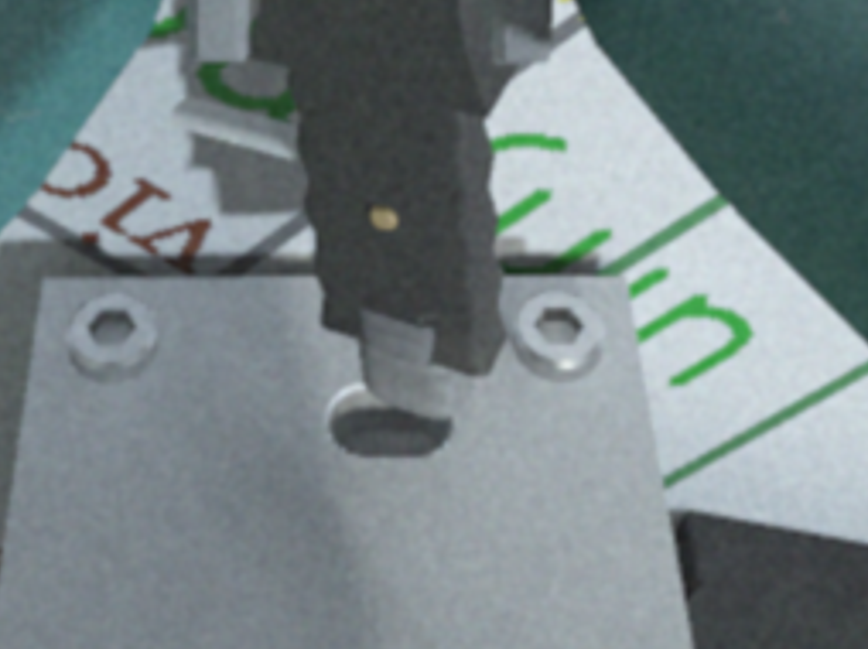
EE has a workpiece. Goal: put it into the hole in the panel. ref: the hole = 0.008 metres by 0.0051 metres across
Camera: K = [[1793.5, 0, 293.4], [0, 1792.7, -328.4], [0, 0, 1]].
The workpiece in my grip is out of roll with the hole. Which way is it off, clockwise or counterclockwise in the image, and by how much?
Clockwise, by 26°.

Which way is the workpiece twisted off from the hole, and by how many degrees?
Clockwise, 26°

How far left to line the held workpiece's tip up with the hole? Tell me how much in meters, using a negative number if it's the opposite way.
+0.002

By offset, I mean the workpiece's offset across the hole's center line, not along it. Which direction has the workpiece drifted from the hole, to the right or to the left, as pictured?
It has drifted to the right.

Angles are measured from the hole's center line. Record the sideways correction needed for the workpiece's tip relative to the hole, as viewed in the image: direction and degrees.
Left, 5°

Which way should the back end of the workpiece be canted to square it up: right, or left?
It should be canted right.

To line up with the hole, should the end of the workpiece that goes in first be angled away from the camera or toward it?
away

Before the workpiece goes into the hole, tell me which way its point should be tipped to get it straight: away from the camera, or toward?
Away

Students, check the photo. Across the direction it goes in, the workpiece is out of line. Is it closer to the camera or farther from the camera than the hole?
Closer

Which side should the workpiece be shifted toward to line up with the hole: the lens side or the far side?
the far side

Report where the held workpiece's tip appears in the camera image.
(418, 384)

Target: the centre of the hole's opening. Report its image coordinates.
(389, 420)

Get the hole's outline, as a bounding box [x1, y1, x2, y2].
[329, 386, 450, 456]

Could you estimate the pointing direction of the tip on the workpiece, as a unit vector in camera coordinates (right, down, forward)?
[0.10, 0.88, 0.46]

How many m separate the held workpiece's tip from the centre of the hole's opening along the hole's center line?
0.005 m

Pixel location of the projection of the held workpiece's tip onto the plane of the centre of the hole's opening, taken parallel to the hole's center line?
(416, 431)

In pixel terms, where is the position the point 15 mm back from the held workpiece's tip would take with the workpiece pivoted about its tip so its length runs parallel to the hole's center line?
(423, 227)

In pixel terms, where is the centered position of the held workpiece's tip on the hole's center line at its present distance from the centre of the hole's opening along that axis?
(390, 373)
